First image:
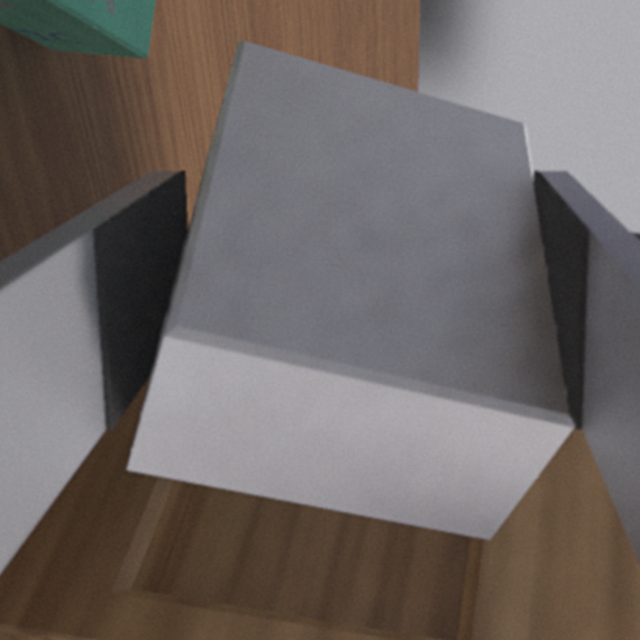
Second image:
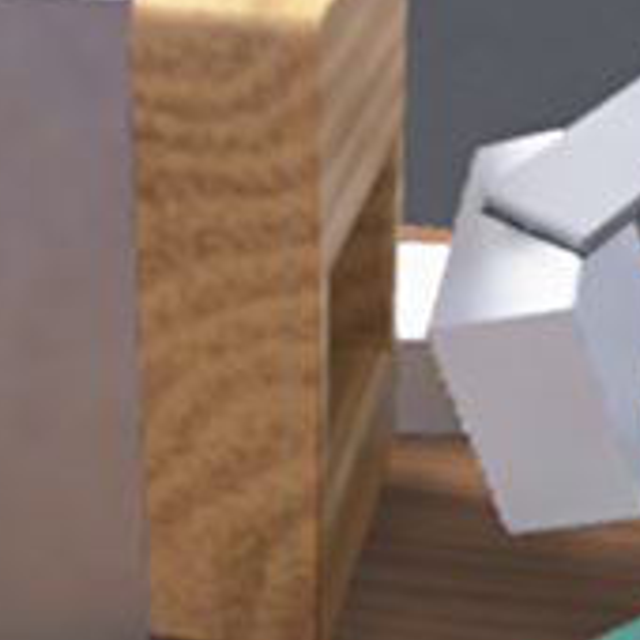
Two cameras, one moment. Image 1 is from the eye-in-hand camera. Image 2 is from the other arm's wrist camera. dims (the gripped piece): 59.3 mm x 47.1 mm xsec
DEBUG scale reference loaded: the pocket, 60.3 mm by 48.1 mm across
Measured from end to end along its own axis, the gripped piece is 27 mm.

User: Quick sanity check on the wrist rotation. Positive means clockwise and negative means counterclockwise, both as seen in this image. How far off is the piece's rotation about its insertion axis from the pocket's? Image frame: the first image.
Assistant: -9°
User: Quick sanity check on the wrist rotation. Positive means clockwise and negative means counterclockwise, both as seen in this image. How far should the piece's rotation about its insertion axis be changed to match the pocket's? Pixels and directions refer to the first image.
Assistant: 9°
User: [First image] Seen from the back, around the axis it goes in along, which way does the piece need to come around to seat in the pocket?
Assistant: Clockwise
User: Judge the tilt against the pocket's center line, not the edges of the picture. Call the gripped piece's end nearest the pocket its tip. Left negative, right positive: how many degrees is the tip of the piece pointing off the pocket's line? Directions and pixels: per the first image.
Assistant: -19°
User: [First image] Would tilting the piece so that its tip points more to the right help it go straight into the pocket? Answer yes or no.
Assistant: yes
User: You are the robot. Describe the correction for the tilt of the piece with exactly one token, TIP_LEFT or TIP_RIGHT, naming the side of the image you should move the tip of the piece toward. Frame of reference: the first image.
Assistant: TIP_RIGHT
